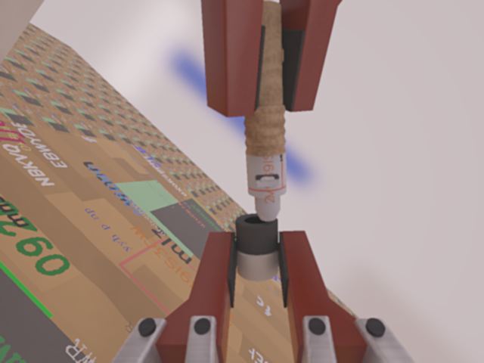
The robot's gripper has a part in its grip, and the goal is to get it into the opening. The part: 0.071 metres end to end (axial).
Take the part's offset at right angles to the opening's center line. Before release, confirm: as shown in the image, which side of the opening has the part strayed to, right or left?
Right

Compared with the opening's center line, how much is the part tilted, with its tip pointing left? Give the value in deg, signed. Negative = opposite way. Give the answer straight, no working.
-1

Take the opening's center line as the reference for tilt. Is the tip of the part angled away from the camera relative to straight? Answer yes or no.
yes

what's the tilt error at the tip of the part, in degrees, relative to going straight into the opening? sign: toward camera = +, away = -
-5°

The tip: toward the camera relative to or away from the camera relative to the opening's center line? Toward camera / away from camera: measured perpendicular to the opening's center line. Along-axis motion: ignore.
Toward

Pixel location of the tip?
(268, 217)

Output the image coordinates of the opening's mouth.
(256, 219)

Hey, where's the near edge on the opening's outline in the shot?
(256, 223)

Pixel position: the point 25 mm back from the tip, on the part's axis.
(265, 154)

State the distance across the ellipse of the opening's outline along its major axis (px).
25

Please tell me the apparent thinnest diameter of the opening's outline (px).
8

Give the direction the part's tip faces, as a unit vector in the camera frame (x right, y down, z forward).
[0.06, 0.96, 0.29]

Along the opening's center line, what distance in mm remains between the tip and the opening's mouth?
2.6 mm

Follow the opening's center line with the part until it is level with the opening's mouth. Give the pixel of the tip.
(268, 223)
